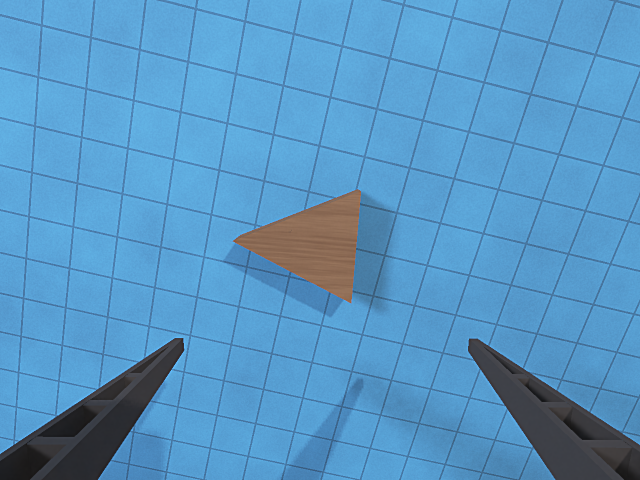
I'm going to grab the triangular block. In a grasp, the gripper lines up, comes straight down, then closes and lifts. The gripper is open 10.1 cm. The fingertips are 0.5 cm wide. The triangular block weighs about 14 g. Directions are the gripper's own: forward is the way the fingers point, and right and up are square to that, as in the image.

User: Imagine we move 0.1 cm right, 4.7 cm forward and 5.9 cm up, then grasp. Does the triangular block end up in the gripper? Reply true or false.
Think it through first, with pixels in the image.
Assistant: Open fingertips: [216, 174] and [438, 173]
Their height above the table: 0.9 cm
Way in: clear.
Between the pads: nothing. They close 0.5 cm to the side of it.
Answer: false
